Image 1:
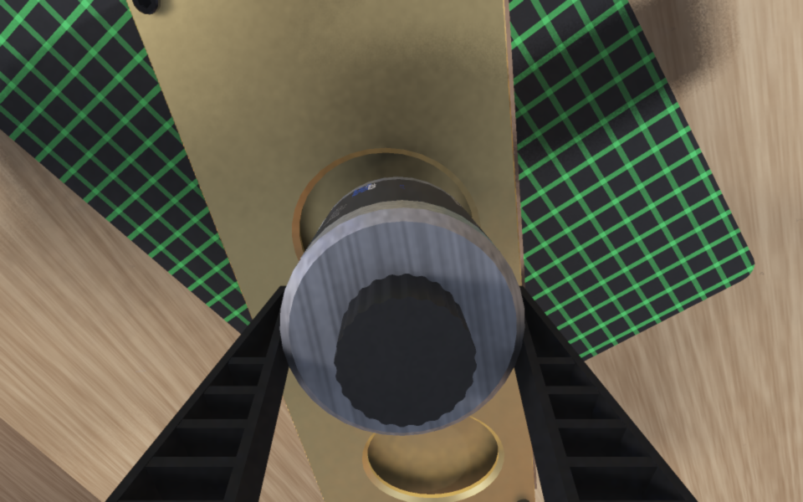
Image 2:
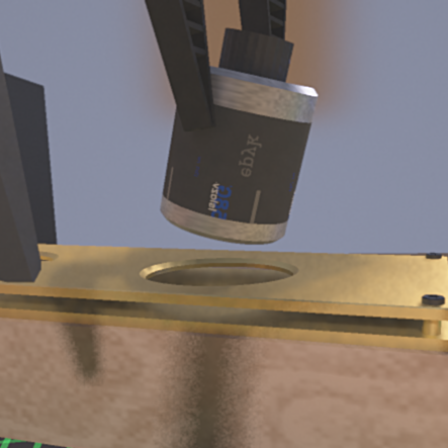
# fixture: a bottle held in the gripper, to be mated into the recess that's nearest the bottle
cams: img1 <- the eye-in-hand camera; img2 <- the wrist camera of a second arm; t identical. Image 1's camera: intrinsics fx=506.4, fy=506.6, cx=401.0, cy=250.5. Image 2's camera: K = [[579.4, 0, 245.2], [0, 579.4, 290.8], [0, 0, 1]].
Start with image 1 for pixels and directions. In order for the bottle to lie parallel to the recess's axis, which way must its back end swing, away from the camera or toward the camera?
away
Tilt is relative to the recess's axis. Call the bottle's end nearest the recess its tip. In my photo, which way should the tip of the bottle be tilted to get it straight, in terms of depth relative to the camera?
Toward the camera
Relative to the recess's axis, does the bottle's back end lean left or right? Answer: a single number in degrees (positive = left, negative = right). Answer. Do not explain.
-0.9
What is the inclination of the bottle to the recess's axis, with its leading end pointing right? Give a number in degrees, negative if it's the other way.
-0.9
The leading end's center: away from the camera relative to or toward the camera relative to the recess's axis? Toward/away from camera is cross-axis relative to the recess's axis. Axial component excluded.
toward
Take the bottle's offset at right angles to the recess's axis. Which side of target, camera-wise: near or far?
Near.
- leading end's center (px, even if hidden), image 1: [397, 257]
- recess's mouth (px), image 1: [386, 239]
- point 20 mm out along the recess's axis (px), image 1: [384, 273]
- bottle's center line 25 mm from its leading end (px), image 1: [399, 285]
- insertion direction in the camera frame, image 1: [0.00, -0.50, 0.87]
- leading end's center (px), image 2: [222, 225]
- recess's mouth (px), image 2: [219, 270]
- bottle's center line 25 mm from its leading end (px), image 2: [235, 156]
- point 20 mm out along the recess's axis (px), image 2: [218, 216]
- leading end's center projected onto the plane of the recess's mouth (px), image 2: [223, 272]
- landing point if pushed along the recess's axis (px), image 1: [398, 229]
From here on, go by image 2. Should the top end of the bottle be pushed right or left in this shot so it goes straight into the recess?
Left.
